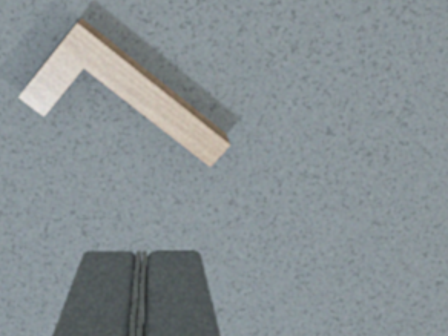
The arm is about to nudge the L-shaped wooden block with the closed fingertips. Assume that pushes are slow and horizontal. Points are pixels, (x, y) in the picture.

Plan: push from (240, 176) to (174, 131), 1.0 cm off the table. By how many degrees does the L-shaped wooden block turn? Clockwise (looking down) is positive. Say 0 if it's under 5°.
0
